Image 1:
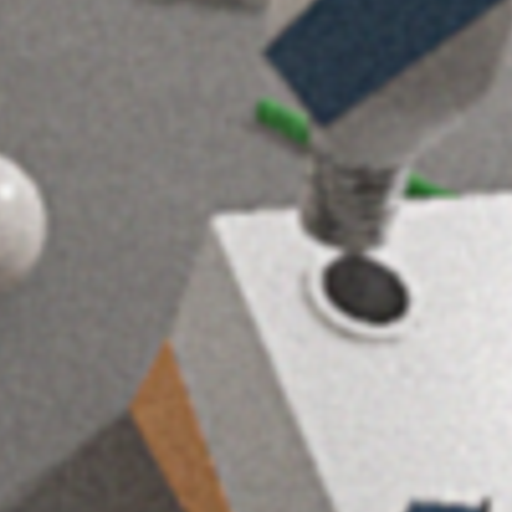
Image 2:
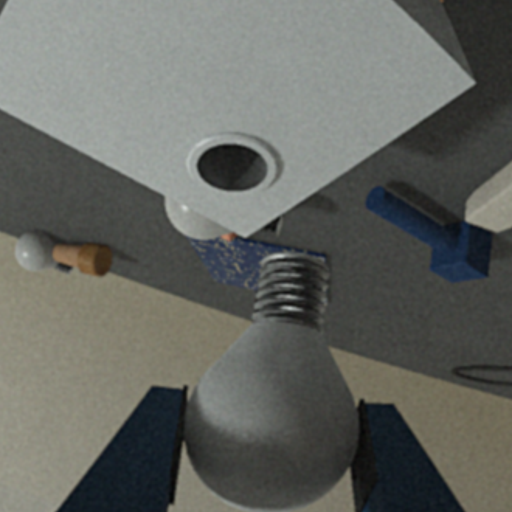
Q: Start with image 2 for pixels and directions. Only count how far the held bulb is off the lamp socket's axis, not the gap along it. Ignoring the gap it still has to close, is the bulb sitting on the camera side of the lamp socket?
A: No
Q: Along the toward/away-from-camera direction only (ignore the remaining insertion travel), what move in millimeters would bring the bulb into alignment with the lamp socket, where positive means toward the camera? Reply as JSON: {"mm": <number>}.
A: {"mm": 3.9}
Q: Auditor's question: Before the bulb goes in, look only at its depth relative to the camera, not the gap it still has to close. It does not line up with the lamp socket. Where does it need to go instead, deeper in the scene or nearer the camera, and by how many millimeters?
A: Nearer the camera, 3.9 mm
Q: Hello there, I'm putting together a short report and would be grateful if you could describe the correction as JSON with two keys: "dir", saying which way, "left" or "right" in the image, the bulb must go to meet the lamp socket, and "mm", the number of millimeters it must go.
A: {"dir": "left", "mm": 11.8}
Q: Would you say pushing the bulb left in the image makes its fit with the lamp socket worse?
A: No
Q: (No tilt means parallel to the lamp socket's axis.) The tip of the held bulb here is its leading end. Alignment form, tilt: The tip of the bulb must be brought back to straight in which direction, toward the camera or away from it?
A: The tip must be brought back 9.7° away from the camera.
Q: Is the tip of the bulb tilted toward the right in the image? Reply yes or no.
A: yes
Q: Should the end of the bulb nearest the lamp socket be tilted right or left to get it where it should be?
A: left
